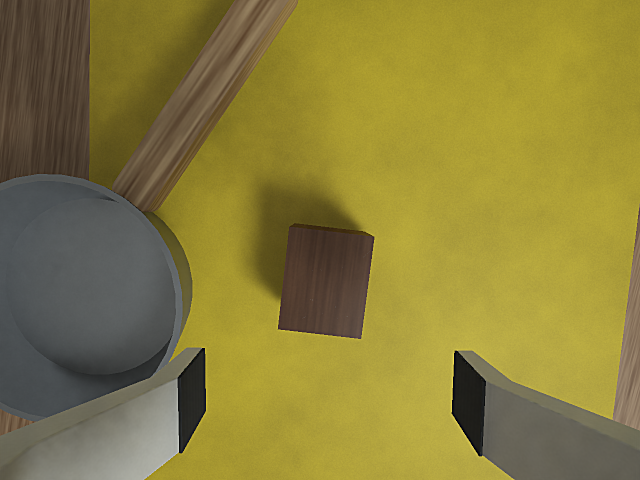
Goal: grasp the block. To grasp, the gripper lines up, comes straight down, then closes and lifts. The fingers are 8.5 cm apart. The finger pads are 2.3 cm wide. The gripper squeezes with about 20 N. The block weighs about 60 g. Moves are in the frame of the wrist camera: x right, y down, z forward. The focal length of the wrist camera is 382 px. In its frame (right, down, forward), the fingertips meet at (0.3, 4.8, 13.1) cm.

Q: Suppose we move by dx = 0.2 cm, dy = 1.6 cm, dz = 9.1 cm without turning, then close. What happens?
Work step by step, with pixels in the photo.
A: Open fingertips: (256, 349) and (402, 351)
Their height above the table: 2.0 cm
Way in: clear.
Between the pads: nothing. They close 0.4 cm to the side of it.
Answer: The fingers miss it, and close on air.
